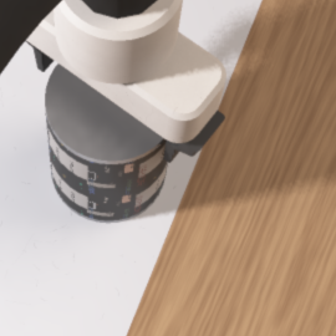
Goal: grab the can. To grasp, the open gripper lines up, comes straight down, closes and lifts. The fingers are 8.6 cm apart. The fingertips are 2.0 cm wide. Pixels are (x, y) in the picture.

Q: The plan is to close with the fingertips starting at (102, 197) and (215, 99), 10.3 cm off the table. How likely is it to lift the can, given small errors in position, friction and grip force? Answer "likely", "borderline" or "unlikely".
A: unlikely
